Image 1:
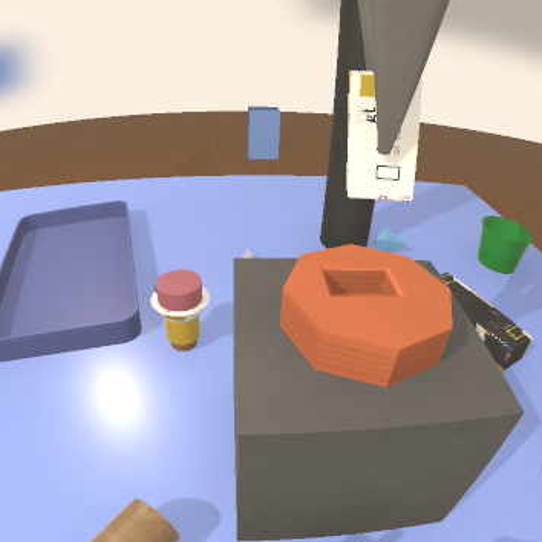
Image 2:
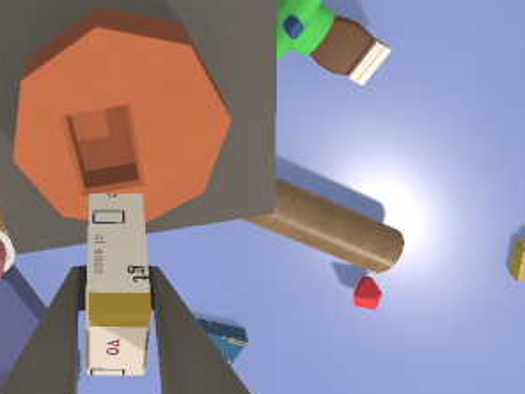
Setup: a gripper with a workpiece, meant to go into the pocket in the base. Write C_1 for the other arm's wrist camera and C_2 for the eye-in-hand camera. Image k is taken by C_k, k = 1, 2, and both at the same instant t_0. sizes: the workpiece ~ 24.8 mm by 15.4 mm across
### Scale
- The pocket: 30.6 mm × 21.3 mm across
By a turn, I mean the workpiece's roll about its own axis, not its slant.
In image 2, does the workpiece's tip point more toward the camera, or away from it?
away
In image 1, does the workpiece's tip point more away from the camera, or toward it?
away
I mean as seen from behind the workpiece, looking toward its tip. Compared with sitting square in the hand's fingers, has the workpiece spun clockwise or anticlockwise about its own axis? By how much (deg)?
0°
